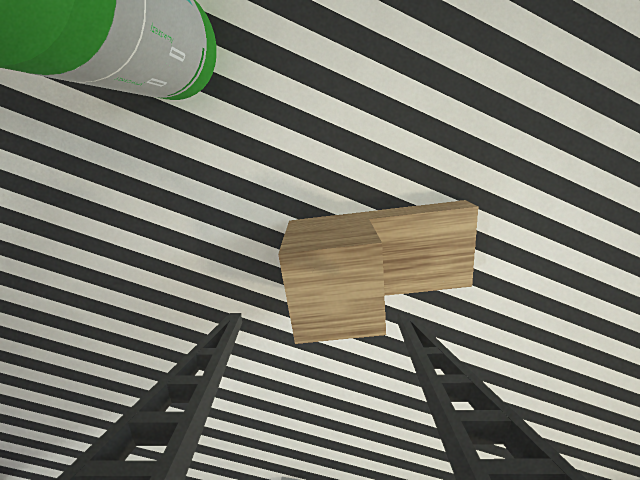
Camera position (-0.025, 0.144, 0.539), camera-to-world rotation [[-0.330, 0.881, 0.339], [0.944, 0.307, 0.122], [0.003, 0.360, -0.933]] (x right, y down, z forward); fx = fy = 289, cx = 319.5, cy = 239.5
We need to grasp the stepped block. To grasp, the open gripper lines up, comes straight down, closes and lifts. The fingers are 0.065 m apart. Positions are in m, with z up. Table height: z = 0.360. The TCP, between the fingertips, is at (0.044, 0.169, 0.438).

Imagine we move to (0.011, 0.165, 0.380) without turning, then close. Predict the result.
The fingers miss it, and close on air.

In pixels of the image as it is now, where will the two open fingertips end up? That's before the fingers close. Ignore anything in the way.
(274, 207) and (389, 207)
